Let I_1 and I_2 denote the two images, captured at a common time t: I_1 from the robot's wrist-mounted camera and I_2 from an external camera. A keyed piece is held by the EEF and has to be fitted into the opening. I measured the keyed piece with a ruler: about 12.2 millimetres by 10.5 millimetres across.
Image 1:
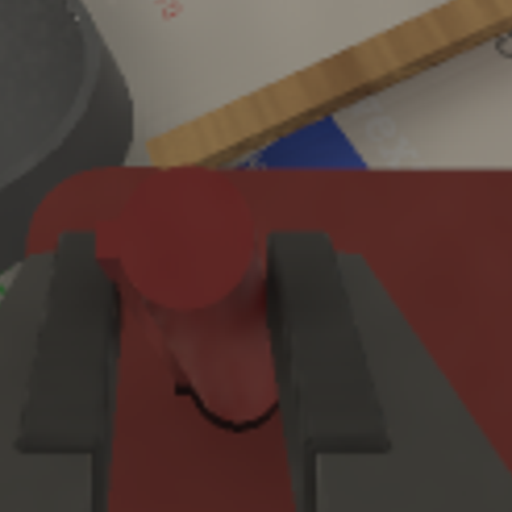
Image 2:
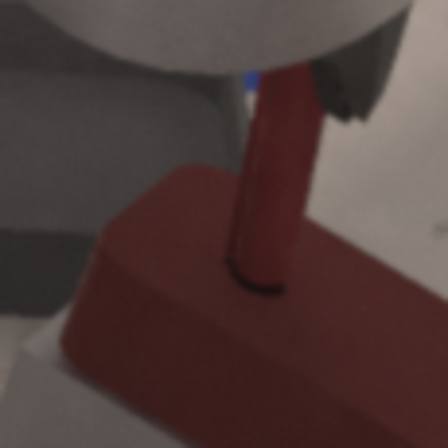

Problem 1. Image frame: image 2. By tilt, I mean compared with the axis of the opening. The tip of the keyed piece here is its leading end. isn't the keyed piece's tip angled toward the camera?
no

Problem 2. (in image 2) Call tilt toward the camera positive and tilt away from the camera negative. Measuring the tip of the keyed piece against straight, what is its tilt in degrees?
-15°

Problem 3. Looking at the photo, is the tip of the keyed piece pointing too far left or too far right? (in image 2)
It's pointing too far right.

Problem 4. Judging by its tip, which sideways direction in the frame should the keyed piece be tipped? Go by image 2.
Left

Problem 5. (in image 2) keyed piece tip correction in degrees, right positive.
-9
